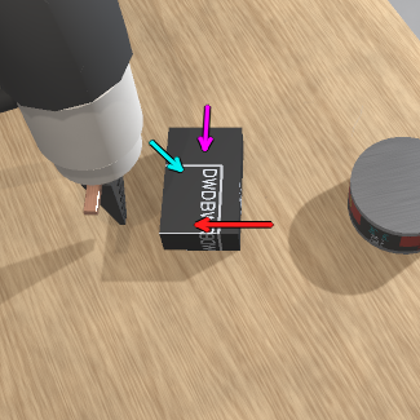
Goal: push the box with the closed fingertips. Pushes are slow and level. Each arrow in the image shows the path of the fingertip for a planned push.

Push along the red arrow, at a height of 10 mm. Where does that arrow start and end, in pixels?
From [270, 224] to [197, 224]

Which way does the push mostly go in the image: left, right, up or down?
left

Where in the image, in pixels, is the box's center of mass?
[203, 187]

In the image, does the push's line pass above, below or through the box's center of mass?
Below it

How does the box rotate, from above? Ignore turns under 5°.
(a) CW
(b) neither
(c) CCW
a
